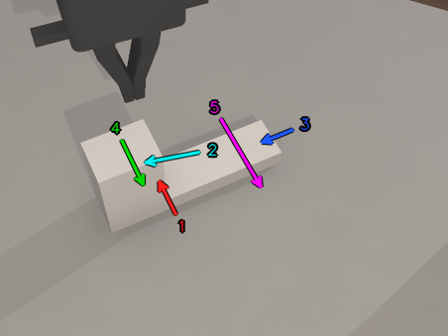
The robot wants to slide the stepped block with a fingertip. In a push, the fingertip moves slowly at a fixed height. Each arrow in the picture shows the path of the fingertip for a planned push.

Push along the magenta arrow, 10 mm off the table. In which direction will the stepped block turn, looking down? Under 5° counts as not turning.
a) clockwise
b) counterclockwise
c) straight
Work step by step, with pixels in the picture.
The push goes from [221, 119] to [260, 186].
In the picture, it goes mostly down.
The center of mass is at [155, 173]. Projected to the push's height, it's at [157, 186].
The push's line passes right of the center of mass.
Pushing down, right of the center of mass, turns it clockwise.
Answer: a
